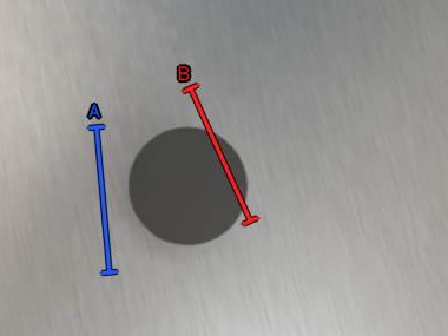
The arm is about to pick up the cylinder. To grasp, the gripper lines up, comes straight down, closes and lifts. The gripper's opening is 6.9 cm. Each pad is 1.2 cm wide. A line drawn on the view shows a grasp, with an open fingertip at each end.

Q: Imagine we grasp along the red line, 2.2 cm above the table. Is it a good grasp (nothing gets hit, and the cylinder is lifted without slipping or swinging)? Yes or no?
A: No
